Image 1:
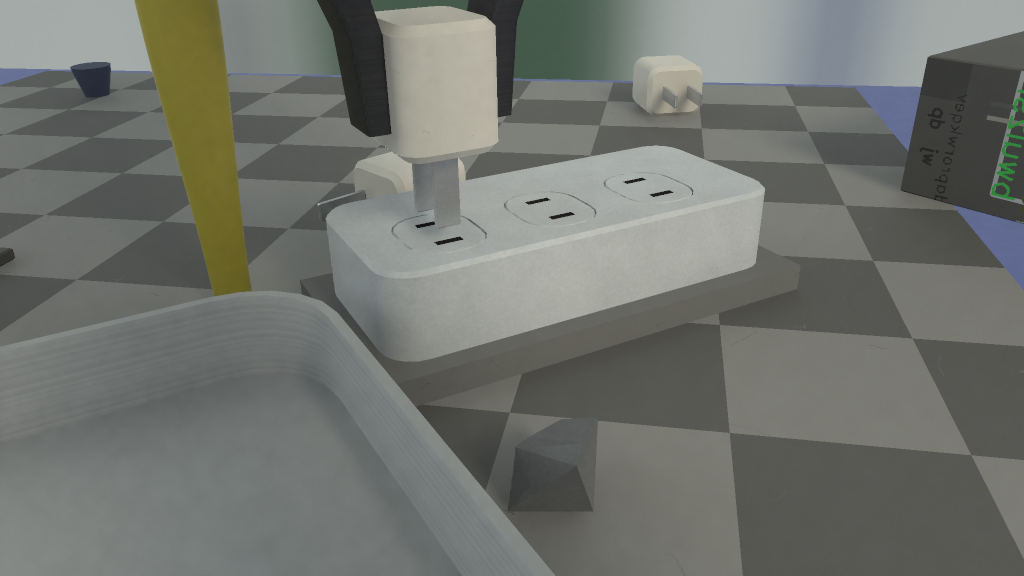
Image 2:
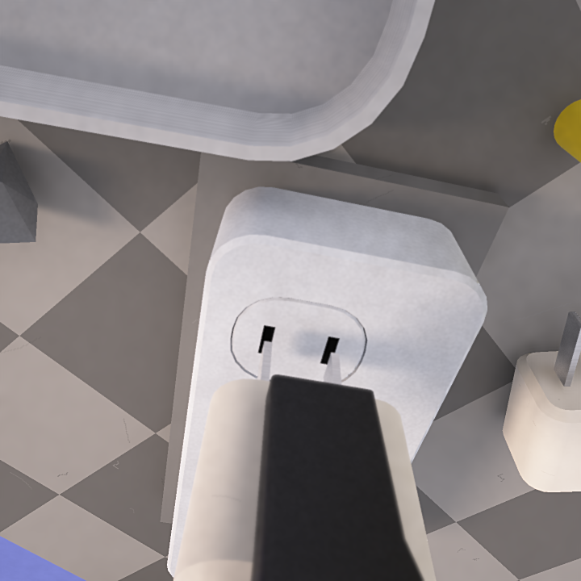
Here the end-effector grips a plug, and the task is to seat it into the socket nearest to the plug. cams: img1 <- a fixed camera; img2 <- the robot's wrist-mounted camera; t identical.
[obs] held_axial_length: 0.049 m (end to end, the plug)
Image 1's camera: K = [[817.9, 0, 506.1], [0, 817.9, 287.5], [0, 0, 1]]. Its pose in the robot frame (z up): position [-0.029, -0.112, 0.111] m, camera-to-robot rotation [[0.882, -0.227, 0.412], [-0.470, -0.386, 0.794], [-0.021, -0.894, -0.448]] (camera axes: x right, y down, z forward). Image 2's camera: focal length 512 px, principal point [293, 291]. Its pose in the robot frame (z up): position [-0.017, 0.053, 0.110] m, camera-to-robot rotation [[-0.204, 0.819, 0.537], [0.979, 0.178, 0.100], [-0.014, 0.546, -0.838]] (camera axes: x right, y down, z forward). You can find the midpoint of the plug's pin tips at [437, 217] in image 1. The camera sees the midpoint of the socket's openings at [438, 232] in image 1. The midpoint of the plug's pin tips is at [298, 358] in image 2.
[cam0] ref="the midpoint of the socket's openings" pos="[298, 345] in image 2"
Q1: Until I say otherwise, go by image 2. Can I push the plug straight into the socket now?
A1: Yes. It's lined up and straight, so guide it straight in.
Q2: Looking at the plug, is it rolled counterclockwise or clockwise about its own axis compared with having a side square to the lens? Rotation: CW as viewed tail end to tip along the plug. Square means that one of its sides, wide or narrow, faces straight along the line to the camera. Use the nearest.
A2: clockwise
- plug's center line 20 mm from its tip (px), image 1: [432, 140]
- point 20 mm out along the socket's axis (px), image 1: [433, 156]
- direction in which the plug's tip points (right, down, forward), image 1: [0.02, 0.89, 0.45]
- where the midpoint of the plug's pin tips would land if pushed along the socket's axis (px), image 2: [298, 345]
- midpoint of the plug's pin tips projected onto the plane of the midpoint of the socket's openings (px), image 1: [438, 232]
